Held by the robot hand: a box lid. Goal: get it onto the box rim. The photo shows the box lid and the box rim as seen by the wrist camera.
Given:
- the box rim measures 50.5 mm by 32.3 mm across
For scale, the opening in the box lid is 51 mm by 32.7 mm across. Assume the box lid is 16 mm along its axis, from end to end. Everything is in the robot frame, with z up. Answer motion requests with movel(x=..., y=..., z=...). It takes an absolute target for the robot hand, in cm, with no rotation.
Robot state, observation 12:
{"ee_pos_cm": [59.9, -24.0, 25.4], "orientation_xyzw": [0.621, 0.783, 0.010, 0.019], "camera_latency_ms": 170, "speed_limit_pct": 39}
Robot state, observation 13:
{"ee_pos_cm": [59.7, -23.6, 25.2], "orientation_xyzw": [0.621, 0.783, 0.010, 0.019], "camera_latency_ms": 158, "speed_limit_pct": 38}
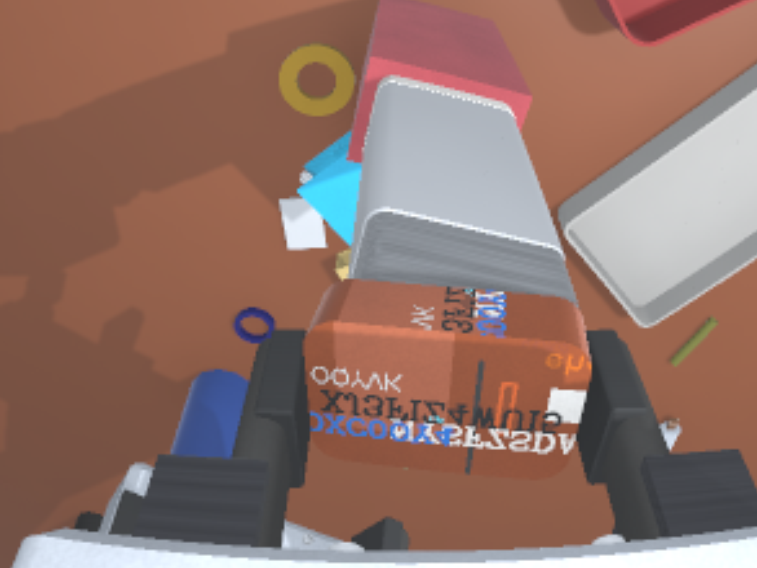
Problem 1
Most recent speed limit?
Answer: 38%
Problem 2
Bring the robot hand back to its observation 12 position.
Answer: movel(x=59.9, y=-24.0, z=25.4)
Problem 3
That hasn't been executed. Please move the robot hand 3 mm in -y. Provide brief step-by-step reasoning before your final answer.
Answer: Now at [59.7, -23.6, 25.2]
Move by [0.0, -0.3, 0.0]
x: 59.7 + 0.0 = 59.7
y: -23.6 - 0.3 = -23.9
z: 25.2 + 0.0 = 25.2
Answer: movel(x=59.7, y=-23.9, z=25.2)
